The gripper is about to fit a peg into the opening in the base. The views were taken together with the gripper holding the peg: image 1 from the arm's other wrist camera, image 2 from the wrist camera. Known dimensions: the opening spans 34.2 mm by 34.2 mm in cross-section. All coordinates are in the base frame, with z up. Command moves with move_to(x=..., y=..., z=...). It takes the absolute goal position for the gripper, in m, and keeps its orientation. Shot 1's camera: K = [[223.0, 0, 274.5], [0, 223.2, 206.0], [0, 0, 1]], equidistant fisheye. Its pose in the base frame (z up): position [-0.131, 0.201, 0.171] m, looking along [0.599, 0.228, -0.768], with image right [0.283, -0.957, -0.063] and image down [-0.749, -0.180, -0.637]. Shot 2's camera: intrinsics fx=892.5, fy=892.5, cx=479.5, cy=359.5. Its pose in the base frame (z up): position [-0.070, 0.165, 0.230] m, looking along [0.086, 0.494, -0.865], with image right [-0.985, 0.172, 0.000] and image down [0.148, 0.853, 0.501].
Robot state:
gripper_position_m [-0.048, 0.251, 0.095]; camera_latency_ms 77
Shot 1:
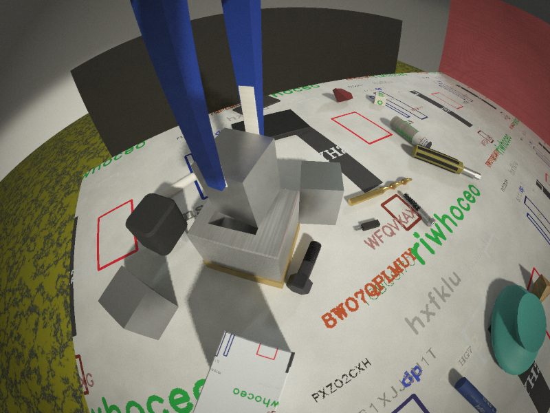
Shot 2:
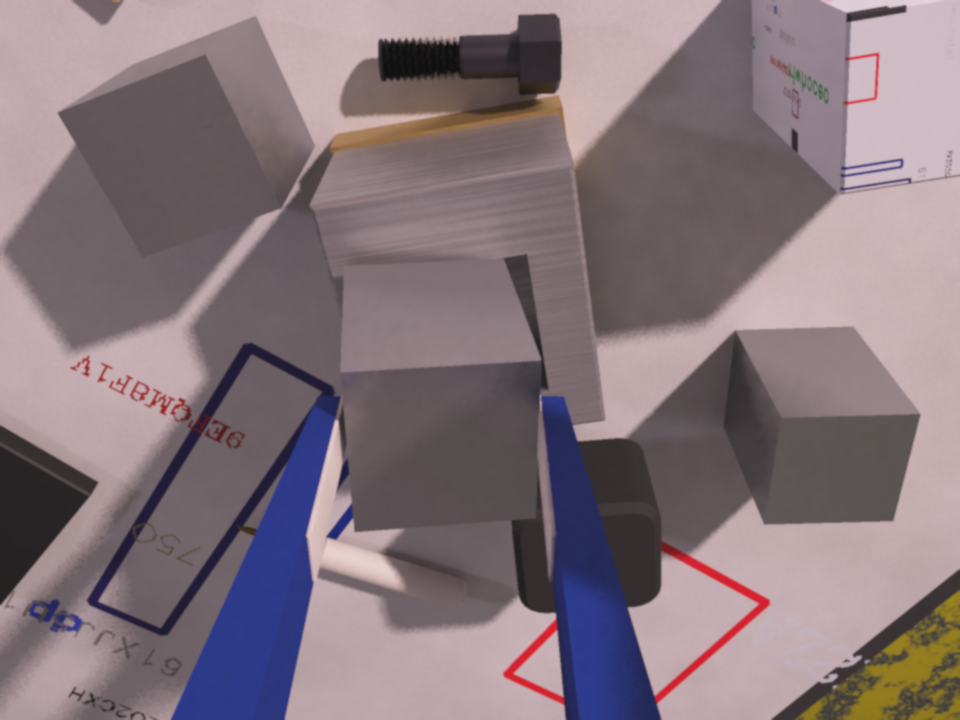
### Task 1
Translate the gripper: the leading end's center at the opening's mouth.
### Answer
move_to(x=-0.055, y=0.254, z=0.093)
